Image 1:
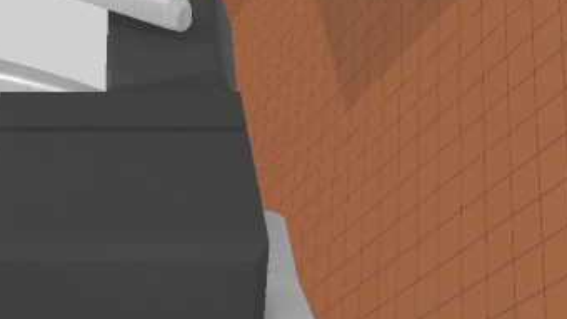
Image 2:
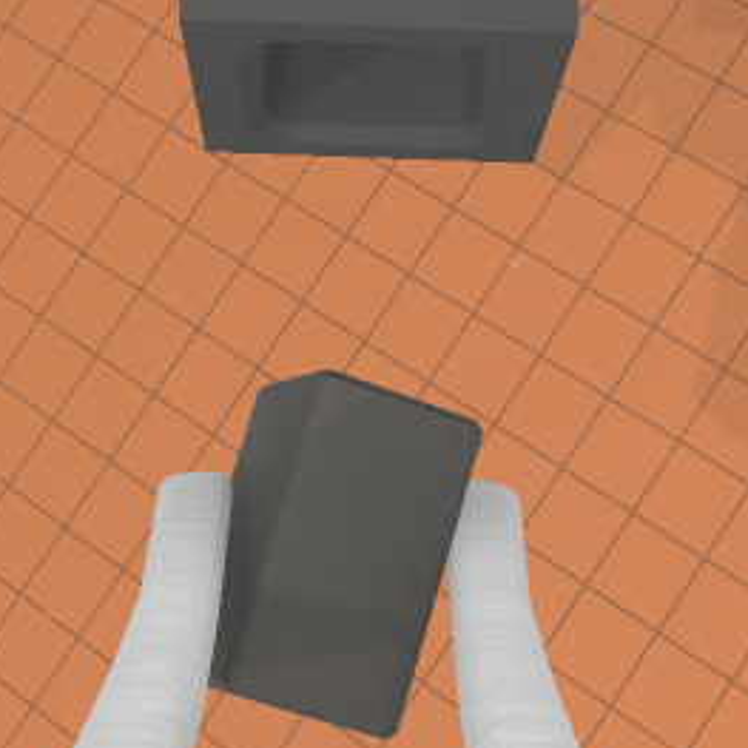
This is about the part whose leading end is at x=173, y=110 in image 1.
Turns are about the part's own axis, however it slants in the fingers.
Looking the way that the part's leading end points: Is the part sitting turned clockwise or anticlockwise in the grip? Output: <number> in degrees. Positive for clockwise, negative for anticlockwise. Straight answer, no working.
18
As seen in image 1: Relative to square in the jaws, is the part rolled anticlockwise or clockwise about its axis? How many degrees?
anticlockwise, 18°
